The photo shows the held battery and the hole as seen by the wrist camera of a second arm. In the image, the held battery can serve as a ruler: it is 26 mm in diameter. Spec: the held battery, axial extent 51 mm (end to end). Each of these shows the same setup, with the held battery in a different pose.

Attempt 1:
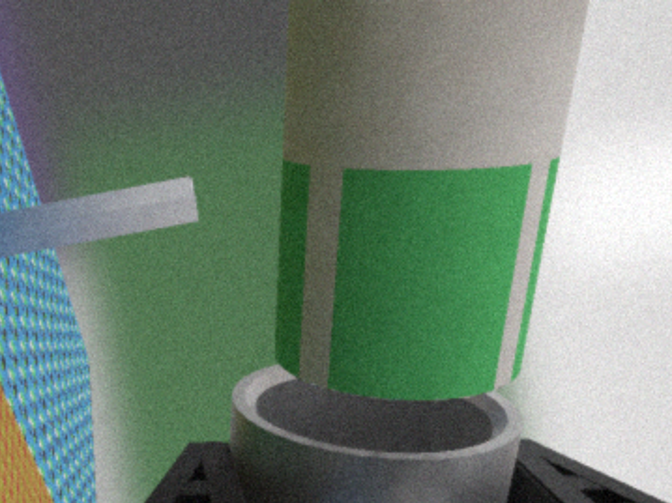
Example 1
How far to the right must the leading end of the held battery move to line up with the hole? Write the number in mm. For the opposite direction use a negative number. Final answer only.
-1.6
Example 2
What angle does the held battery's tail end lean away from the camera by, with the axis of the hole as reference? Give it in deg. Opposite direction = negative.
-2

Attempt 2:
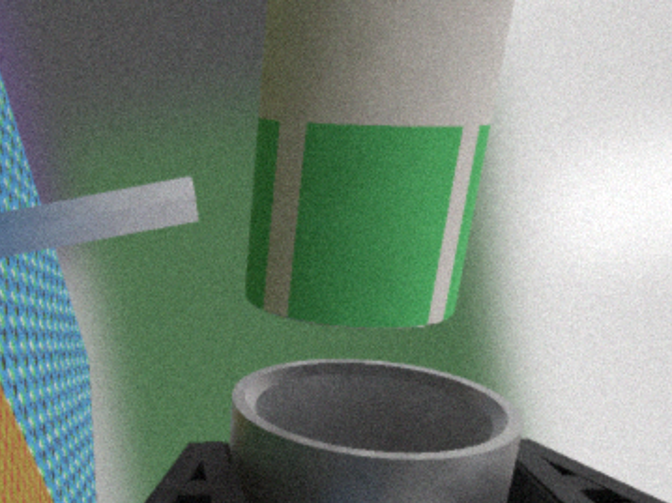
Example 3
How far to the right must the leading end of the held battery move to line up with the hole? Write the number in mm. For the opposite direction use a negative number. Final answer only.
4.4
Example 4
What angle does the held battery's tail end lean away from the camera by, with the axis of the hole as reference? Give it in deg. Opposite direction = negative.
-1

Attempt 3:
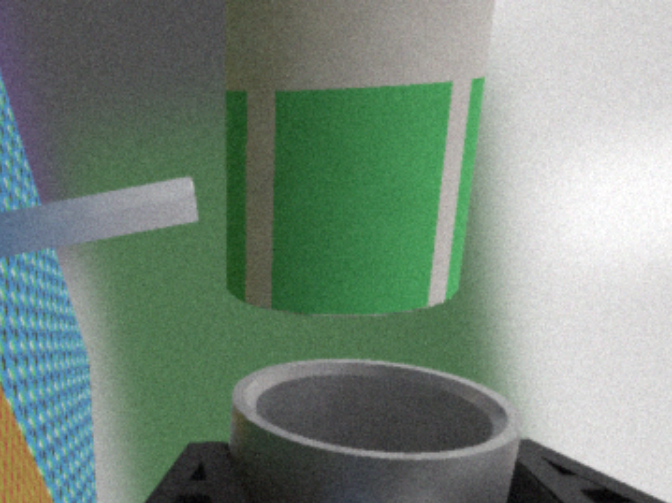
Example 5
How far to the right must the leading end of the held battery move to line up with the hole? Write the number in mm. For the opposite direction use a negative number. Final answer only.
5.3
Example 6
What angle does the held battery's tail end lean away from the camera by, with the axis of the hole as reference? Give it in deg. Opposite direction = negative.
-3
